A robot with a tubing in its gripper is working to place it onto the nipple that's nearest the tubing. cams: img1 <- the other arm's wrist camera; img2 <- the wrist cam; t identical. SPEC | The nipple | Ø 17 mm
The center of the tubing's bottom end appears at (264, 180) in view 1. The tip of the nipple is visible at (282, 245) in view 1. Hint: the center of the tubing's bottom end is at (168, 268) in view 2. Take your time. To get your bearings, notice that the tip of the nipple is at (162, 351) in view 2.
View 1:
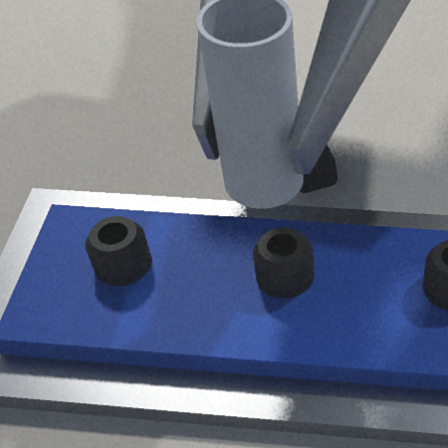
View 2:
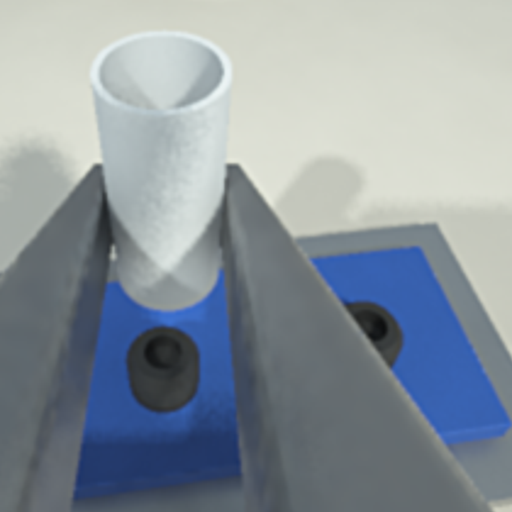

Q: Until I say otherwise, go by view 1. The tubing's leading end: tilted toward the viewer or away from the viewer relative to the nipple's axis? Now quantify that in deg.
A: 0 deg
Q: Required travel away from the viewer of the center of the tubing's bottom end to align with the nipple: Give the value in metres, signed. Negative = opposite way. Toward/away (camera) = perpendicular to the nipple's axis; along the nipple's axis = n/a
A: 0.002
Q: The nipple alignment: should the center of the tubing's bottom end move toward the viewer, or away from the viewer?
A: Away
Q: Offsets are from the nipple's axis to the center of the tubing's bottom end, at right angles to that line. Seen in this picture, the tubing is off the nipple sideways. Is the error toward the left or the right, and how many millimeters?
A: Toward the left, 3 mm
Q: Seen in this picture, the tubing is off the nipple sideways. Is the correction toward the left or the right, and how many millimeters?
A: Toward the right, 3 mm
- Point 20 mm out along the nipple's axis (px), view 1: (276, 194)
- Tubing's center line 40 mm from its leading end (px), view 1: (247, 45)
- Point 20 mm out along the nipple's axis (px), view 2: (160, 303)
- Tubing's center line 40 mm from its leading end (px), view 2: (162, 107)
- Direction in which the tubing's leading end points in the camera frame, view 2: [0.01, 0.68, 0.73]
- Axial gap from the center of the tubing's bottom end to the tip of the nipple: 0.028 m
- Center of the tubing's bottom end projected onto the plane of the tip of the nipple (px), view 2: (170, 339)
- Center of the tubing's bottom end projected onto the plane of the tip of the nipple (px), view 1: (272, 252)
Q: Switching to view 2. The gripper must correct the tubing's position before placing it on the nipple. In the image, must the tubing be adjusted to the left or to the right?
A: To the left
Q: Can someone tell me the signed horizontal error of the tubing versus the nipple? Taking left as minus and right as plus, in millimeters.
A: +2 mm
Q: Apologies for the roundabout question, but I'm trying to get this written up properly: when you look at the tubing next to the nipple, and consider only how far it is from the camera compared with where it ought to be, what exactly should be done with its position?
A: Move it closer to the camera
